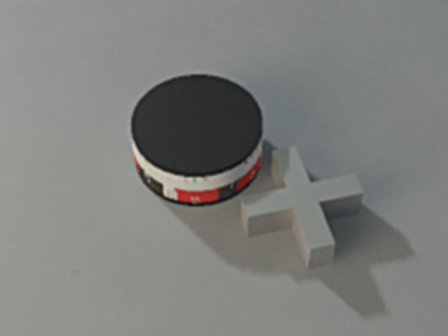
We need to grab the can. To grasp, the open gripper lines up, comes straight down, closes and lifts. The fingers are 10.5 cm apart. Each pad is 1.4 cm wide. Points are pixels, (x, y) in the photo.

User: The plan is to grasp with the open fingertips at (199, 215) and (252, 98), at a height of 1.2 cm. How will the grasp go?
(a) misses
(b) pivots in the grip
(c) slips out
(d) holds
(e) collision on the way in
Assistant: d
